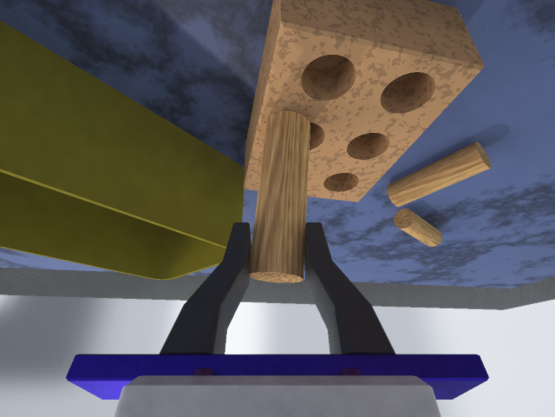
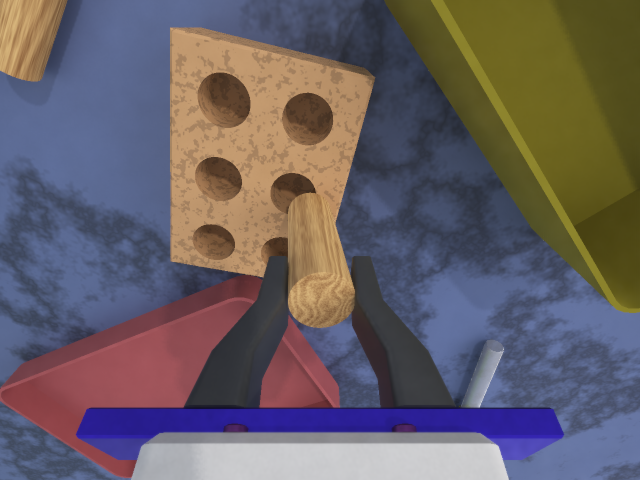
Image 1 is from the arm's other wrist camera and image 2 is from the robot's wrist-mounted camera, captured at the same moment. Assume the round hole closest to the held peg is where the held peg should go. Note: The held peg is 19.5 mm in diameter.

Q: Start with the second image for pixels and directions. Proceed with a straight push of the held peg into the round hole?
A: Not yet. Swing the held peg's tail end 4° left and 5° away from the camera, pivoting on its tip. Move the held peg 8 mm left and 8 mm toward the camera. Then slide it straight in.
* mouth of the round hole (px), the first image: x=303, y=137
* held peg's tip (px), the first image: x=288, y=126
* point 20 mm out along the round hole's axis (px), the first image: x=304, y=173
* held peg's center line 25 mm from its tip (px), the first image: x=284, y=176
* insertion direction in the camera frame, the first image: [0.00, -0.88, 0.47]
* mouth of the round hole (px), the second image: x=293, y=194
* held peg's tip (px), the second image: x=309, y=213
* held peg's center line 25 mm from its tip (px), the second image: x=313, y=237
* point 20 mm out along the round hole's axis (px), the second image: x=289, y=215
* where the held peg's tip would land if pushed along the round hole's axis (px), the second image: x=309, y=211
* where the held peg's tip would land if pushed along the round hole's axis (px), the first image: x=288, y=124
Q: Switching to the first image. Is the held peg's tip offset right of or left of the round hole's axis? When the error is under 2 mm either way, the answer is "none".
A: left
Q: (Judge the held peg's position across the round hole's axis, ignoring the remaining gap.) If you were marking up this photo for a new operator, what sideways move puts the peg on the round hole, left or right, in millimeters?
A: Right, 7 mm
